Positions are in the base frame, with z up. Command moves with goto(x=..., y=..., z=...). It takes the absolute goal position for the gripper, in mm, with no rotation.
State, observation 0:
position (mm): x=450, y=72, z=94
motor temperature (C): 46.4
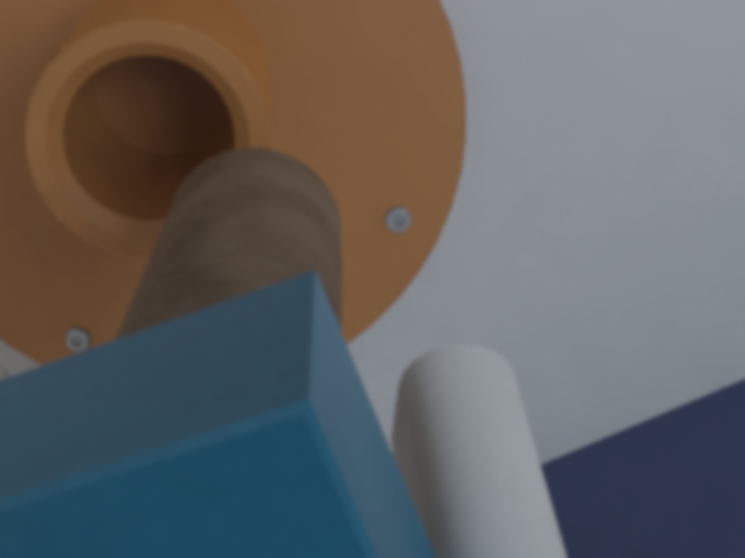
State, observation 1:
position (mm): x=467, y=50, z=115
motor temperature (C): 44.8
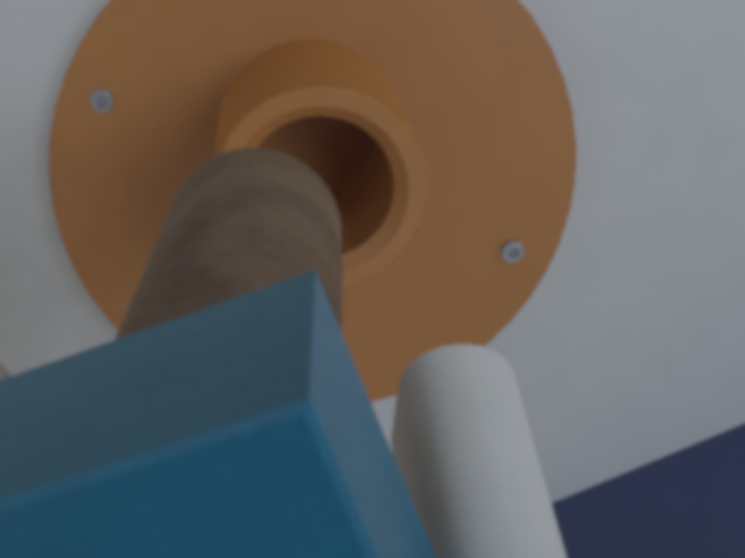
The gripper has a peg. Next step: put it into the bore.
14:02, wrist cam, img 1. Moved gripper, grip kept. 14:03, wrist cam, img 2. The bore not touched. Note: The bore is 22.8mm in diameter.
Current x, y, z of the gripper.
x=467, y=50, z=115
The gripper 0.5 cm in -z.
goto(x=467, y=50, z=110)
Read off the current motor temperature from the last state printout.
44.8 C
